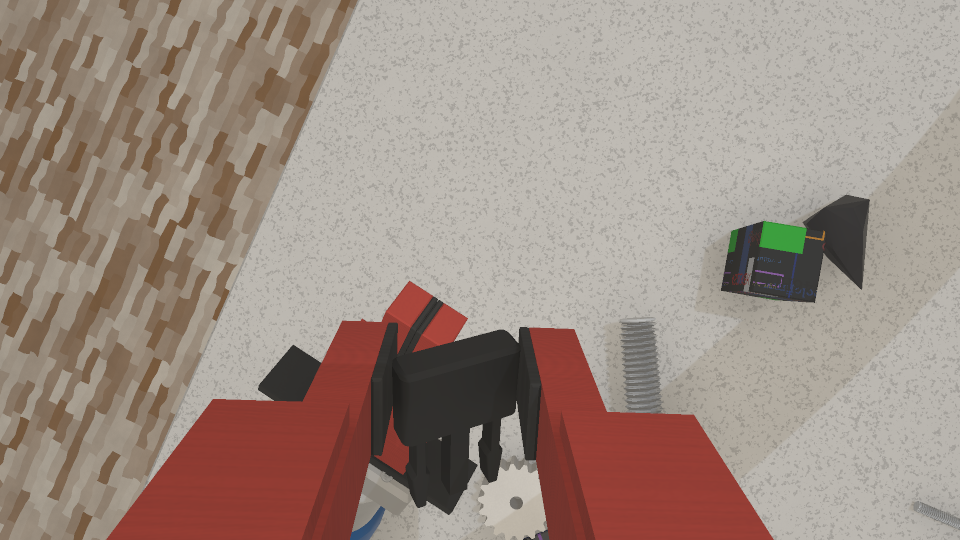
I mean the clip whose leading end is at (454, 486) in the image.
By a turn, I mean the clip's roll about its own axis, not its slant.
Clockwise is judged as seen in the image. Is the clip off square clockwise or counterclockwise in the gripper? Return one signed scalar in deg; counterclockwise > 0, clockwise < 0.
26

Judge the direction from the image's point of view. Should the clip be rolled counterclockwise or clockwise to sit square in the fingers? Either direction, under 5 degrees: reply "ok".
clockwise

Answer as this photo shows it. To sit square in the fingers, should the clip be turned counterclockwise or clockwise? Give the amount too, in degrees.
26 degrees clockwise
